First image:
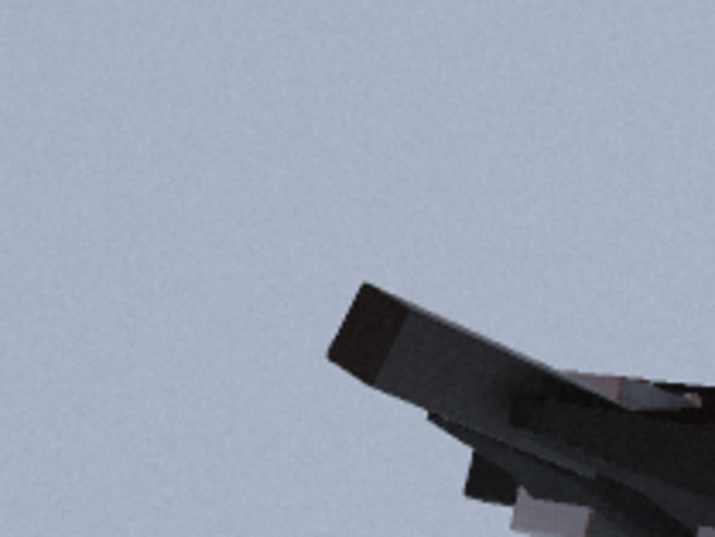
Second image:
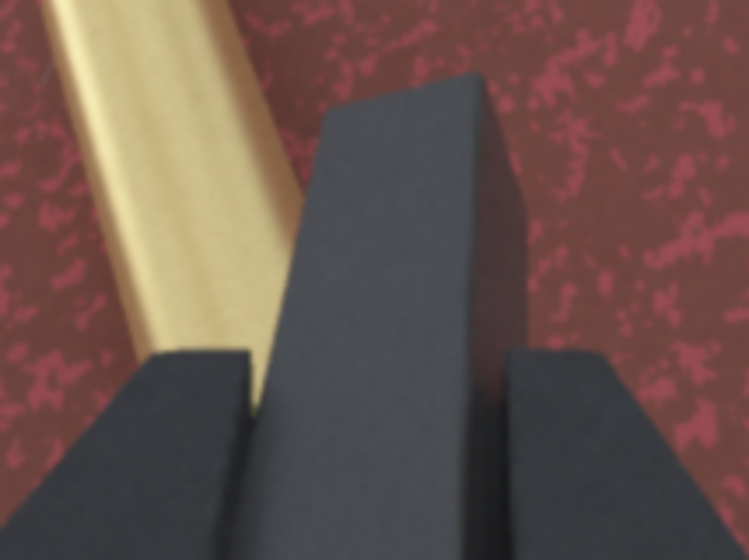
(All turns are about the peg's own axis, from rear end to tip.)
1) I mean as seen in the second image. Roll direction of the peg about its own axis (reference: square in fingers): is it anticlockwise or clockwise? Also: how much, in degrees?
Anticlockwise, 17 degrees
